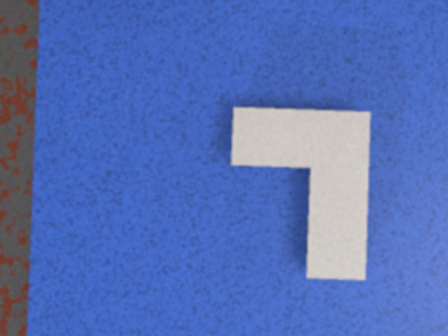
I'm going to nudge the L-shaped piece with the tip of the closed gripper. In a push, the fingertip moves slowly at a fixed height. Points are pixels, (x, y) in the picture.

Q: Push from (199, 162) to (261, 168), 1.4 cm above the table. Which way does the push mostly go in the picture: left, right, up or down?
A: right

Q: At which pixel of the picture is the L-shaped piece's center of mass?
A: (317, 175)

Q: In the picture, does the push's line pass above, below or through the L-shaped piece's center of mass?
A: Through it

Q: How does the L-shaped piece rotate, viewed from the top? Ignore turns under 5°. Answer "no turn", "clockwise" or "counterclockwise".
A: no turn
